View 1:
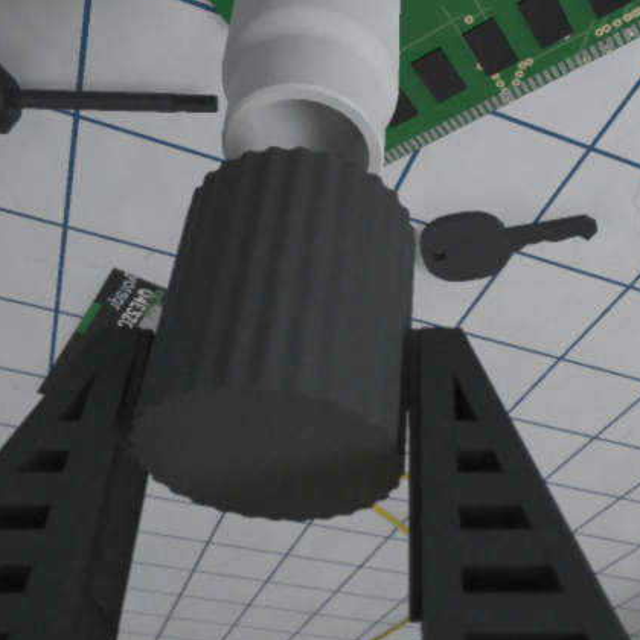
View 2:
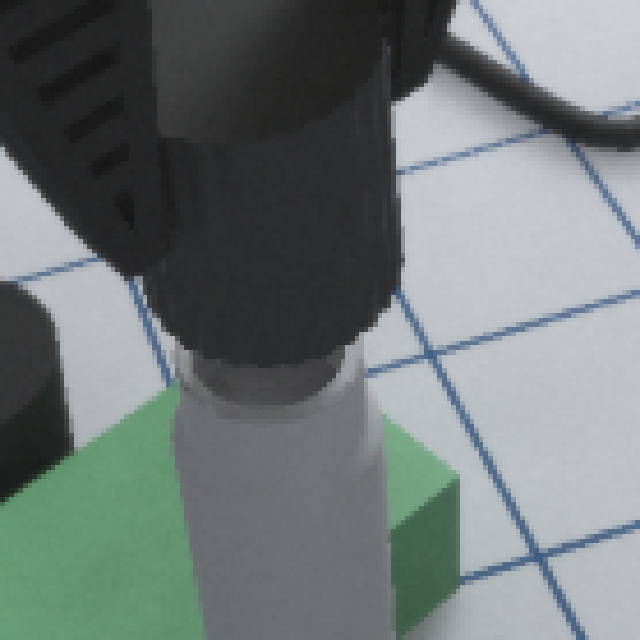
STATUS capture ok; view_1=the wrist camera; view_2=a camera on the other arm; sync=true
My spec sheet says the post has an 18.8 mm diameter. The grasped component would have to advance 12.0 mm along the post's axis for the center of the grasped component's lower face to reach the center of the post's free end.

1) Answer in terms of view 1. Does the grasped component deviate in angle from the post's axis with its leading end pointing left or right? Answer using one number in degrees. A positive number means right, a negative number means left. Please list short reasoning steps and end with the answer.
Leading end at (303, 237)
20 mm back along its center line: (280, 388)
If it were straight, that would be at (287, 388)
The difference has a component of 7.6 px left
At about 10.56 px/mm, that's 7.6 / 10.56 = 0.7 mm
Its back end leans asin(0.7 / 20) = 2° that way, so its leading end points right
=> 2
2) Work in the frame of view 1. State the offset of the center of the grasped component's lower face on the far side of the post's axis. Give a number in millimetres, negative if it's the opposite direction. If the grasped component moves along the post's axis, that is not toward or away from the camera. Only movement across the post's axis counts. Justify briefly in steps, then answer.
View 1: leading end at (303, 237), post at (303, 155)
View 2: leading end at (271, 265), post at (267, 347)
Let g be the gap along the axis, d the offset away from view 1's camera, and s the offset to the right in view 1
s ≈ 0.9 mm
In view 1 it looks 8.5 mm out along the axis: 0.65 g + 0.76 d - 0.01 s = 8.5
In view 2 it looks 7.5 mm out along the axis: 0.66 g - 0.68 d + 0.33 s = 7.5
Solving: g = 11.9 mm, d = 1.0 mm
=> 1.0
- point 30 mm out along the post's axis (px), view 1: (280, 364)
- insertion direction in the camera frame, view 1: [0.00, -0.83, 0.56]
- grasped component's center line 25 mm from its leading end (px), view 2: (242, 69)
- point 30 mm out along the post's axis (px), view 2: (242, 122)
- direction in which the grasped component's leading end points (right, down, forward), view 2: [0.15, 0.71, 0.69]
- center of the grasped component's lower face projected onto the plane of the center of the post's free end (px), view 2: (280, 349)
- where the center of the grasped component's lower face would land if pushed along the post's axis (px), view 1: (310, 163)
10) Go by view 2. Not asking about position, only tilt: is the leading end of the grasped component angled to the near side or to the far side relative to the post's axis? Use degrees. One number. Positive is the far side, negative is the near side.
1
